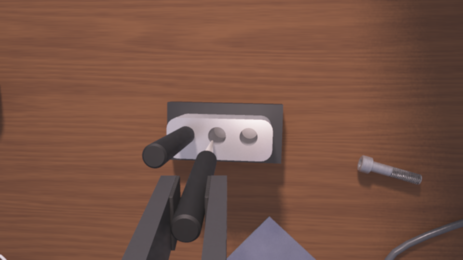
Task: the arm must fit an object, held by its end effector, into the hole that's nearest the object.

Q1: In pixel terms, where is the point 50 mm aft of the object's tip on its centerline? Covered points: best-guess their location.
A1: (203, 169)
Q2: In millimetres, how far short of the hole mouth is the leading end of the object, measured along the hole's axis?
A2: Hard to tell when looking along the axis: probably 0 to 16 mm. A look from the side would help.
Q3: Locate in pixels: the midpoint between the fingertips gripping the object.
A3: (194, 199)
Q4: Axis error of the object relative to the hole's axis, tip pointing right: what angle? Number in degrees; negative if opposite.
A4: -2
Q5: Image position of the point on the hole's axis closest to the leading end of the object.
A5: (216, 136)
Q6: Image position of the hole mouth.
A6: (216, 136)
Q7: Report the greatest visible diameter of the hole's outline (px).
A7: 18 px
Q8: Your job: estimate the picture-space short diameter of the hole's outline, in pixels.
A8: 18 px
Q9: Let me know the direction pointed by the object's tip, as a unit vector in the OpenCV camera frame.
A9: [0.05, -0.26, 0.96]
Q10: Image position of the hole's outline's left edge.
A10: (208, 135)
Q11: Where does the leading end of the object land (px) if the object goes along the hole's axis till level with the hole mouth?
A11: (212, 141)
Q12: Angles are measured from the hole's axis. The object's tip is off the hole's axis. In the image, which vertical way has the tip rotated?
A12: Up
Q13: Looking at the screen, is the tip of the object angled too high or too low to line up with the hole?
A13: Too high
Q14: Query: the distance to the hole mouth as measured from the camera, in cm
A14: 24.8 cm
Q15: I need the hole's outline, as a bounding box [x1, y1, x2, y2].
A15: [208, 127, 225, 144]
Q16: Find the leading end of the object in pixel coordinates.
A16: (212, 141)
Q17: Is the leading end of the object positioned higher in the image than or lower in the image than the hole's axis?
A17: Lower
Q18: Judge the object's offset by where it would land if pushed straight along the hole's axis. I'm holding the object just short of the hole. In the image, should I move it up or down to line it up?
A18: up
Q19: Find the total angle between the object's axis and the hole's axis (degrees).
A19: 9°
